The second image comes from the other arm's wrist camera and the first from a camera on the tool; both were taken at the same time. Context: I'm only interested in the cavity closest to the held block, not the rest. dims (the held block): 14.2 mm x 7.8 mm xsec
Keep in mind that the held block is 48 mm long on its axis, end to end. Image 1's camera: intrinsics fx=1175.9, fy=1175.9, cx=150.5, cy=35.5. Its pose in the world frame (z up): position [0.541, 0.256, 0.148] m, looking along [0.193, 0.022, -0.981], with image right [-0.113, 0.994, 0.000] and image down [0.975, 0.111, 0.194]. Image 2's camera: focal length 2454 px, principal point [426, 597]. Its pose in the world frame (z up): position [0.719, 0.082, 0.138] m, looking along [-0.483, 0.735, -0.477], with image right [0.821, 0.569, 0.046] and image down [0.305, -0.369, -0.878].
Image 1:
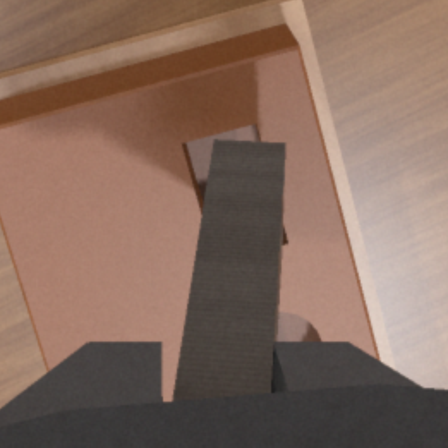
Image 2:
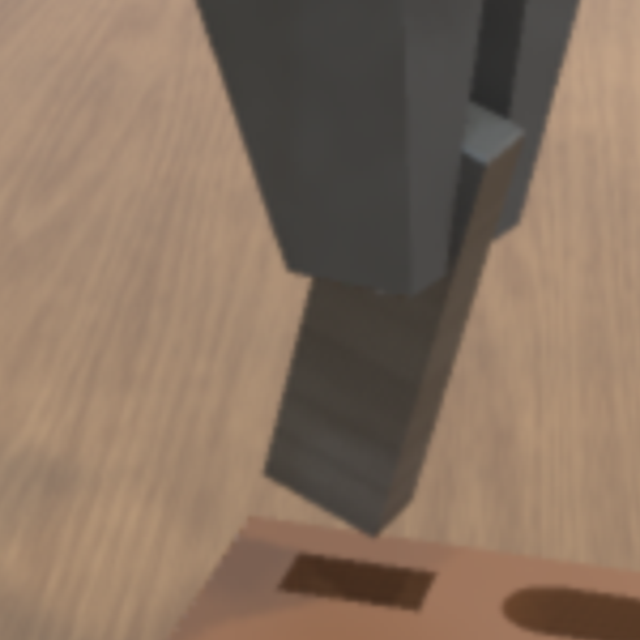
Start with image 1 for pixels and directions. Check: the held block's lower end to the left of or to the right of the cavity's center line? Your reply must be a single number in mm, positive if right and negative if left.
1.6
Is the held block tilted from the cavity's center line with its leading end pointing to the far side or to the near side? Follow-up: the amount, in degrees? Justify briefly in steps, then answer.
Leading end at [249, 192]
30 mm back along its center line: [229, 386]
If it were straight, that would be at [277, 304]
The difference has a component of 77.5 px to the far side
At about 10.55 px/mm, that's 77.5 / 10.55 = 7.3 mm
Its rear end leans asin(7.3 / 30) = 14° that way, so its leading end points to the near side
Answer: near side, 14°
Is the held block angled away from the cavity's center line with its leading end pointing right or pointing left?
right
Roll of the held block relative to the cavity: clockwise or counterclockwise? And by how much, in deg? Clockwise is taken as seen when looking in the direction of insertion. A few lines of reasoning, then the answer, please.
Across its leading end, its midline runs from [217, 190] to [280, 194]
Matched to the cavity, that would run from [218, 197] to [279, 187]
So it's rolled about 15° clockwise
Answer: clockwise, 15°
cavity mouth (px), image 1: [235, 194]
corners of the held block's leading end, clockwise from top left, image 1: [217, 140], [282, 143], [279, 242], [217, 239]
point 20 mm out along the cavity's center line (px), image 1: [249, 257]
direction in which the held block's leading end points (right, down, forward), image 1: [0.13, -0.46, 0.88]
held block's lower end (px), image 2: [336, 492]
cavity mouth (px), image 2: [357, 581]
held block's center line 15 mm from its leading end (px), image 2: [366, 384]
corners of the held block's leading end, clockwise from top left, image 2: [266, 477], [301, 446], [405, 506], [372, 538]
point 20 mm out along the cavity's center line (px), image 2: [363, 410]
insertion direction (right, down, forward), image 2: [-0.05, 0.88, 0.48]
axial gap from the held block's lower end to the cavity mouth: 9.4 mm
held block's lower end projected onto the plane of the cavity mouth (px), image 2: [334, 570]
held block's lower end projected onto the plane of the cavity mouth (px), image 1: [242, 167]
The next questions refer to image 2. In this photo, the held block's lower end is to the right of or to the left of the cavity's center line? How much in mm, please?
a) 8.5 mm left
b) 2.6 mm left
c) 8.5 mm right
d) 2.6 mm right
b
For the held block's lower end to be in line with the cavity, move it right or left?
right
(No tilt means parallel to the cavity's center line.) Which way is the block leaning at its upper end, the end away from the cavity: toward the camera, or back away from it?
Toward the camera
